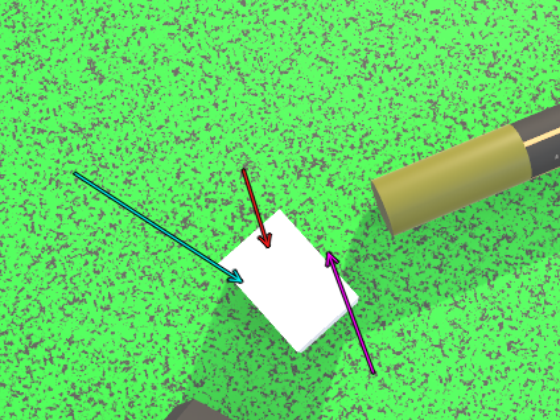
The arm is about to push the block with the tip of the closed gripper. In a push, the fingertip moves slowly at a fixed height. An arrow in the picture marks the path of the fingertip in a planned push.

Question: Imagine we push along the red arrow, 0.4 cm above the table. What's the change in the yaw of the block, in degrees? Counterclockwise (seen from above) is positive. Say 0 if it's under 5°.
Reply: 0
